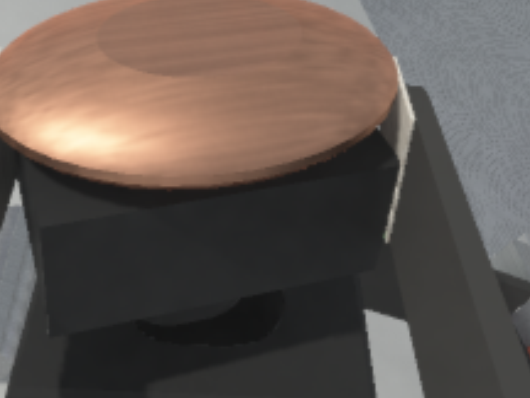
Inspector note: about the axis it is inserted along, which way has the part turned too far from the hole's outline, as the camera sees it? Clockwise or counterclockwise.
counterclockwise

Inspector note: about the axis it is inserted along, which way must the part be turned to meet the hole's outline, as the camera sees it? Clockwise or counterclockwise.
clockwise

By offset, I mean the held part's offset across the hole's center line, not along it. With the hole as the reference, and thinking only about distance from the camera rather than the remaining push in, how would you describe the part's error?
Closer to the camera than the target

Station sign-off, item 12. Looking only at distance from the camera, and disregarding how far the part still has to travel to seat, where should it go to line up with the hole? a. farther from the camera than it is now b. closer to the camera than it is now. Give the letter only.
a

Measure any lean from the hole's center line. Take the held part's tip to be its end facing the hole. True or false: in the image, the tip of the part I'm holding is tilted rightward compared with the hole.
False

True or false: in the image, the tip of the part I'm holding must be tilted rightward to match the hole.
True

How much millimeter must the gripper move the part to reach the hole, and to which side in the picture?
3.7 mm to the right

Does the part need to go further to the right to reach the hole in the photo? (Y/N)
Y

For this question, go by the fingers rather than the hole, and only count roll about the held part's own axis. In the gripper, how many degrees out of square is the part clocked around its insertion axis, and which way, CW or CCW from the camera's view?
19° CCW

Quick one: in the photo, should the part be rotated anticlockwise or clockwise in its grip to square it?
It should be rotated clockwise in its grip.
